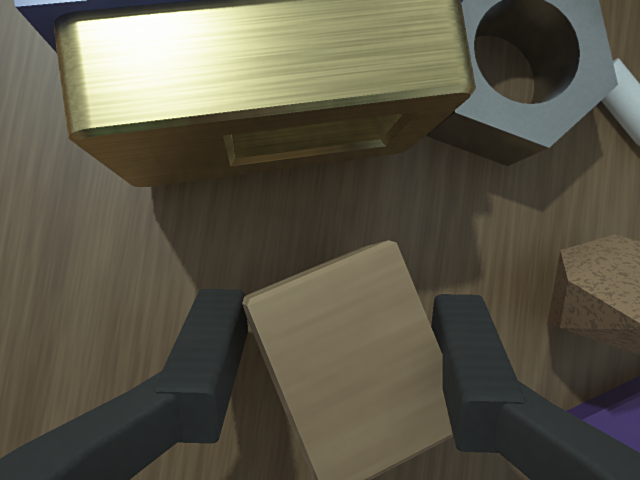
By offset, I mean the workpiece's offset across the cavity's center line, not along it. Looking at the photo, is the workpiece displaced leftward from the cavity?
Yes
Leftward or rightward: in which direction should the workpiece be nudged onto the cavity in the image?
Rightward
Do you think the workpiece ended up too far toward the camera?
No
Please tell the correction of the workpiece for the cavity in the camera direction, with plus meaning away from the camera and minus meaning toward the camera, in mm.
-6.6 mm
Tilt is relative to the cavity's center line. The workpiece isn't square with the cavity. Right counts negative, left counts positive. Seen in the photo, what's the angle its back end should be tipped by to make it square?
13°
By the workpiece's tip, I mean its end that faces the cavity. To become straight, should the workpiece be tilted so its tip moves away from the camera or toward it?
It should be tilted so its tip moves away from the camera.
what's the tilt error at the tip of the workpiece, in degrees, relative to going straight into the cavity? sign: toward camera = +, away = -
+3°
